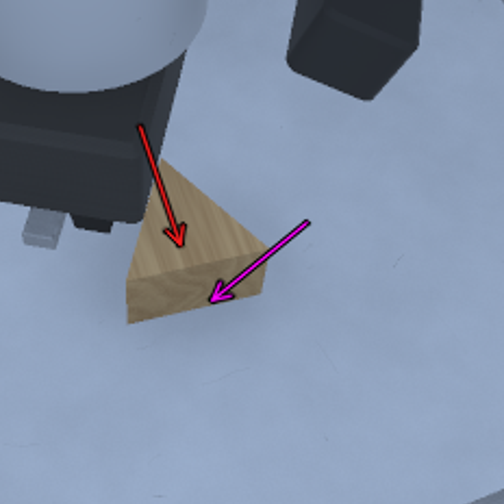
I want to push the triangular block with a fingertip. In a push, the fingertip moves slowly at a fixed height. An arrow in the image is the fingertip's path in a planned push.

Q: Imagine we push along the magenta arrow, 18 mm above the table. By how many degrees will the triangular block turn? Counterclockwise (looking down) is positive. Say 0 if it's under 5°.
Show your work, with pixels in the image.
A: The push goes from [306, 222] to [212, 300].
In the image, it goes mostly left.
The center of mass is at [183, 250].
The push's line passes below the center of mass.
Pushing left, below the center of mass, turns it clockwise.
Answer: -51
